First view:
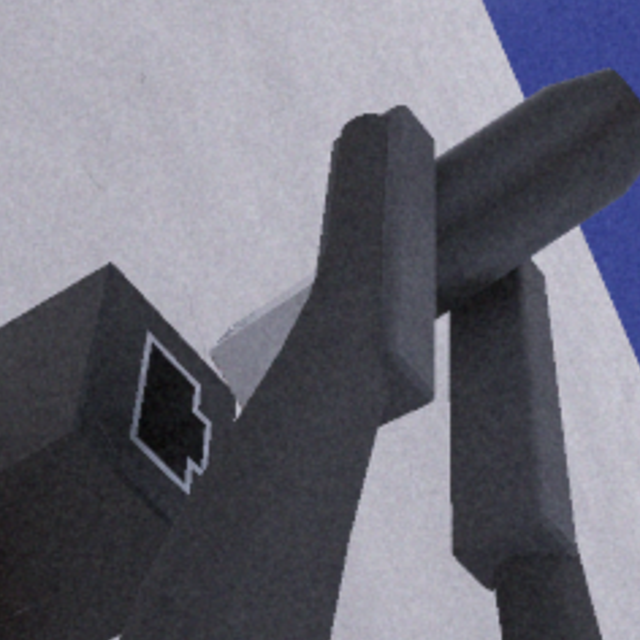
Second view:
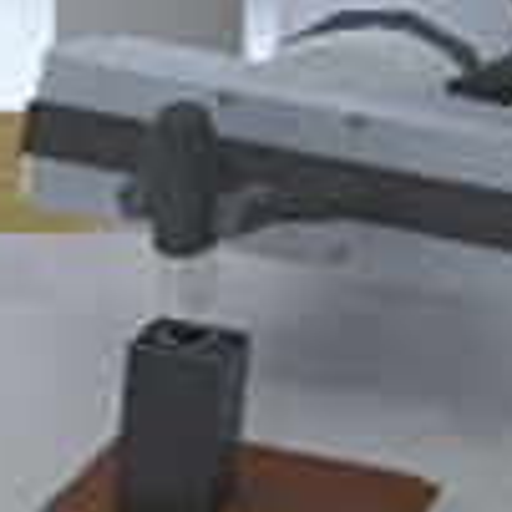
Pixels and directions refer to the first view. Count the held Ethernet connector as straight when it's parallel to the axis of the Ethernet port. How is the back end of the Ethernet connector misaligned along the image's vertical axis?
Tilted up
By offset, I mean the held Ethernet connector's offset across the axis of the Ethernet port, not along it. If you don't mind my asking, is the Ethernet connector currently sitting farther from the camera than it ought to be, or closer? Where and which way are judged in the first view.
farther
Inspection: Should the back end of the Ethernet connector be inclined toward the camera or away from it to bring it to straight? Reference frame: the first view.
The back end should be inclined 12° toward the camera.
